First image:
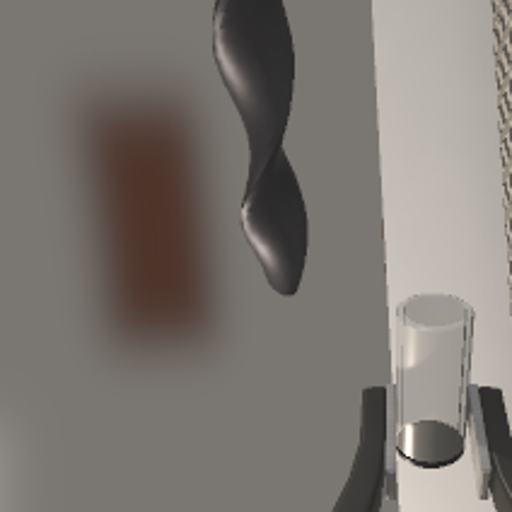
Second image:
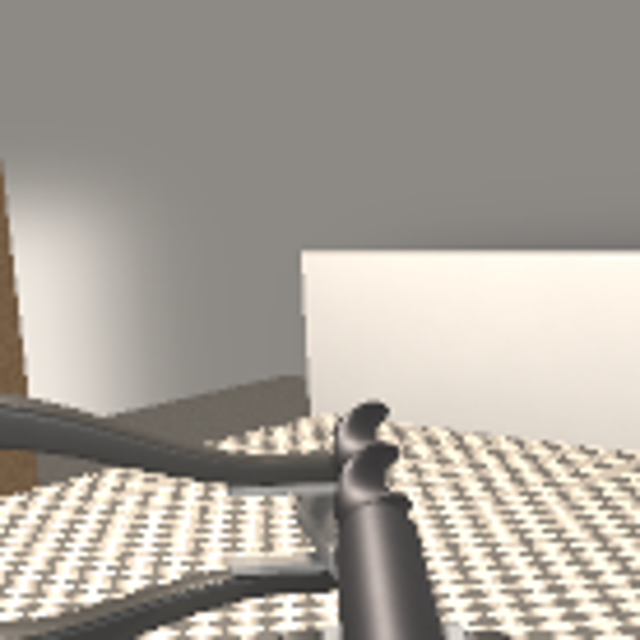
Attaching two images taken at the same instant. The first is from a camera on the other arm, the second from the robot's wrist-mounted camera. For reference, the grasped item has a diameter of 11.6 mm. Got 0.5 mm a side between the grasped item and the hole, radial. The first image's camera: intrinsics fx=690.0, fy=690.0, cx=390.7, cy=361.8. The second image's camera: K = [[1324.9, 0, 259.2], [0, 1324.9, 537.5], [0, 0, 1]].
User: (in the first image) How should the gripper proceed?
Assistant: Tilt the grasped item's back end 11° further from the camera, pivoting on its leading end. Shift the grasped item 29.3 mm to the right and 1.4 mm further from the camera. Then slide it straight in.
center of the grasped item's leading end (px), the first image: (281, 278)
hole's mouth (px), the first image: (435, 310)
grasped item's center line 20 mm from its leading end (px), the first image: (269, 182)
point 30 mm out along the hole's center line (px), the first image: (440, 158)
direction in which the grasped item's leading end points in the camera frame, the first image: [-0.01, 0.72, 0.70]
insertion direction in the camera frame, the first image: [0.00, 0.84, 0.54]
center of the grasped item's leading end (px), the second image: (360, 421)
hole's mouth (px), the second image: (364, 554)
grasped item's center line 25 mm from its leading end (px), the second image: (365, 456)
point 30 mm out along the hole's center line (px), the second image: (403, 606)
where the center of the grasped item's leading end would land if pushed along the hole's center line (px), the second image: (350, 412)
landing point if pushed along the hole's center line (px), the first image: (285, 317)
